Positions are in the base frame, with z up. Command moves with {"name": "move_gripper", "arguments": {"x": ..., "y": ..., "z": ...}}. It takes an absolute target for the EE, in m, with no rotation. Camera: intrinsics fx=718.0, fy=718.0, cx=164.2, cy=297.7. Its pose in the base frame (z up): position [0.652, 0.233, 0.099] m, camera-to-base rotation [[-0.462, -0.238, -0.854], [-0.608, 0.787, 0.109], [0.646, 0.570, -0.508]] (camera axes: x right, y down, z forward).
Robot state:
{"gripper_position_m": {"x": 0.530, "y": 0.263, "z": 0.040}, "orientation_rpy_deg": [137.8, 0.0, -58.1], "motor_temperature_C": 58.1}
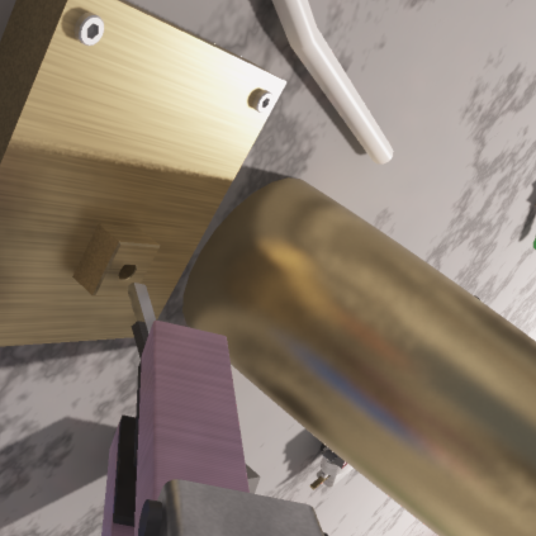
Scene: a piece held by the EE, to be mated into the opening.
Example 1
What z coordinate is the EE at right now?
0.040 m

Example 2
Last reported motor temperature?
58.1 C

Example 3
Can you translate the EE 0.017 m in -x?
{"name": "move_gripper", "arguments": {"x": 0.513, "y": 0.263, "z": 0.040}}
